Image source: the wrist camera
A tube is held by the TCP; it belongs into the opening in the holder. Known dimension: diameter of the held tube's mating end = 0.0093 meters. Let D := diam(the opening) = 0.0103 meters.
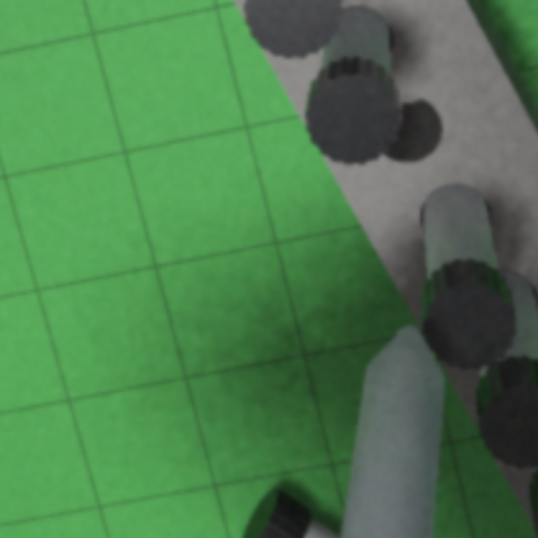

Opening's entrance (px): (406, 129)
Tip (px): (410, 333)
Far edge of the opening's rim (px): (408, 163)
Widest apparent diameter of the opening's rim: 72 px
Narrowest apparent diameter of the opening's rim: 68 px
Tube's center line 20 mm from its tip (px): (396, 453)
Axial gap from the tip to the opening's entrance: 32.8 mm
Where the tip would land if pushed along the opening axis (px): (405, 220)
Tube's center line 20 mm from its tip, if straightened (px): (414, 425)
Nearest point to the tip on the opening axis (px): (412, 226)
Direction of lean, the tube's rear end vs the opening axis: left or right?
Left
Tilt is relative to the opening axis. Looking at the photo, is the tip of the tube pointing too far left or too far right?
It's pointing too far right.
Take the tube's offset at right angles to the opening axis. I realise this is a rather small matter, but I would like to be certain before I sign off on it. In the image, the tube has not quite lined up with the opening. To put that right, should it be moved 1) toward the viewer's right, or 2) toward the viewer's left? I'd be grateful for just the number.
1
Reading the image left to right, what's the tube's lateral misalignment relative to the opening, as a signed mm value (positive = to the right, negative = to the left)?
-0.8 mm
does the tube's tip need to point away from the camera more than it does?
yes
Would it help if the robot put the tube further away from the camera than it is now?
No
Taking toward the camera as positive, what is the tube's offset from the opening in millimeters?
-14.0 mm
